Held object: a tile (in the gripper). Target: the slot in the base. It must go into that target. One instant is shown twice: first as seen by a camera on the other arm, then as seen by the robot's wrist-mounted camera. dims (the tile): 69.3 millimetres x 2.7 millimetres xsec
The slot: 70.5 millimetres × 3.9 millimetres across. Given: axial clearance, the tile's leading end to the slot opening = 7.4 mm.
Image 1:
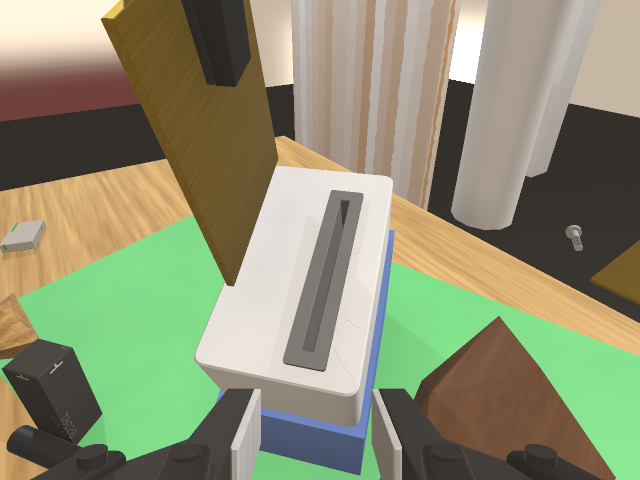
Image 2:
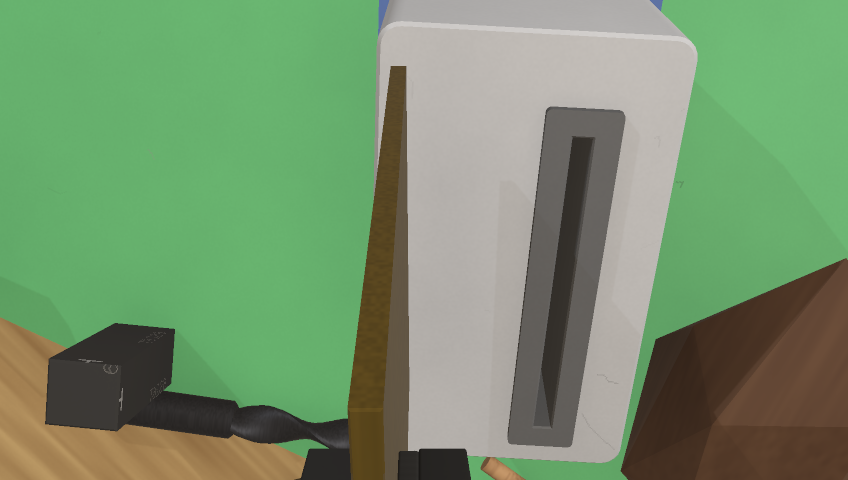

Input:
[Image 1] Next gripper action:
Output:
Turn the tile 3° clockwise, as seen from its rear end. Shift the tile 24.0 mm right and 28.3 mm closer to the camera. Then push it straight in.
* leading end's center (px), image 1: (255,214)
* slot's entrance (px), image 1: (328,265)
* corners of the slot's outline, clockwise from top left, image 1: (340,199), (349,200), (312,351), (301,349)
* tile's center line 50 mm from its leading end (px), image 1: (227,113)
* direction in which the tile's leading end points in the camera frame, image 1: [0.06, 0.60, 0.80]
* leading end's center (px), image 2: (400,240)
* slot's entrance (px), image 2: (560,296)
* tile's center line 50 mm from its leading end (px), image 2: (392,401)
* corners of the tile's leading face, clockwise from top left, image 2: (390,66), (406,66), (409,383), (396,383)
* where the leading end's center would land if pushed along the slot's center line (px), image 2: (402,223)
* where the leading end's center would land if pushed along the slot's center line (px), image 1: (259,226)
